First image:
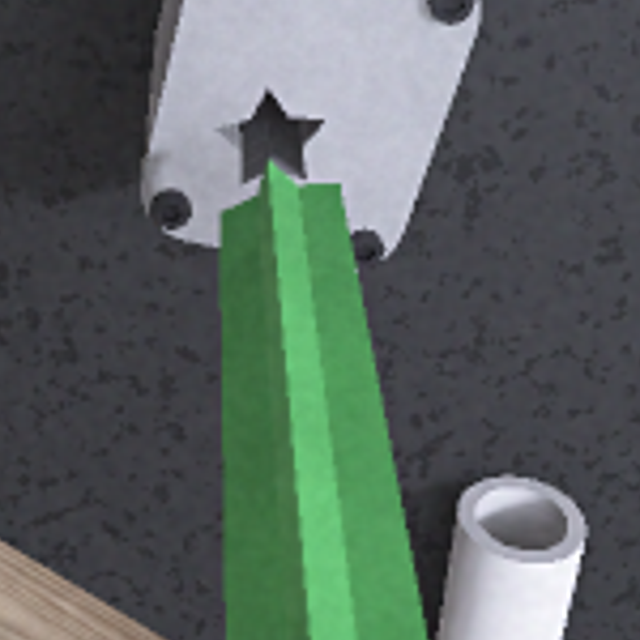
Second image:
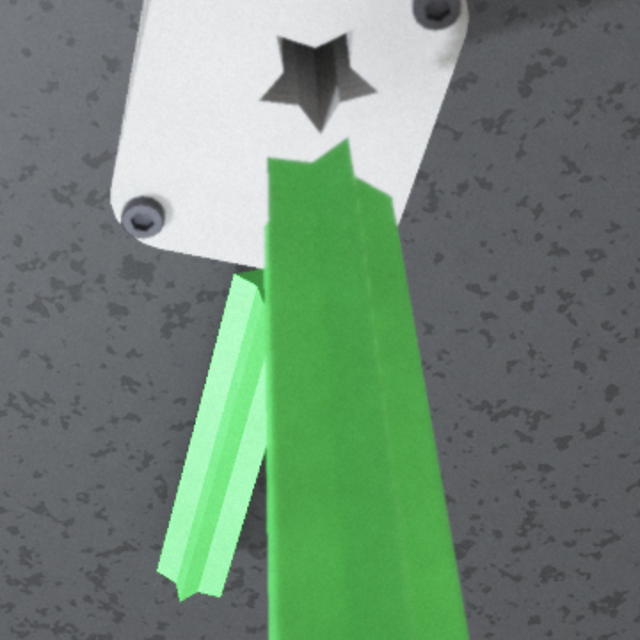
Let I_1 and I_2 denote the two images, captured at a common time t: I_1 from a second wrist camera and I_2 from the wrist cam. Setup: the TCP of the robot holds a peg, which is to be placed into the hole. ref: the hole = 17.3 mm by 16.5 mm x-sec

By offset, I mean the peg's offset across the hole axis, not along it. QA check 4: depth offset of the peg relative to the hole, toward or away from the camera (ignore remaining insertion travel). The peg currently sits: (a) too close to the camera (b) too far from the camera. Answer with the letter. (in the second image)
b
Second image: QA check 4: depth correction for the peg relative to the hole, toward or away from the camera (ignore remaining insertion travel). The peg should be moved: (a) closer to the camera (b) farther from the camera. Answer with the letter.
a
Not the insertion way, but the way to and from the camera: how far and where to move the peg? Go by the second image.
1.9 mm closer to the camera
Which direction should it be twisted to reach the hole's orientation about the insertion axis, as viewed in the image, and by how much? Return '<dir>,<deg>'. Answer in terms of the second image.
clockwise,11
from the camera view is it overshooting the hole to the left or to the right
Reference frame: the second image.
to the left
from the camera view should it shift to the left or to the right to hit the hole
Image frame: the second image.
to the right
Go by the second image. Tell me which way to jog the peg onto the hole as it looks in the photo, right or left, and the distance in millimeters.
Right, 0.6 millimeters
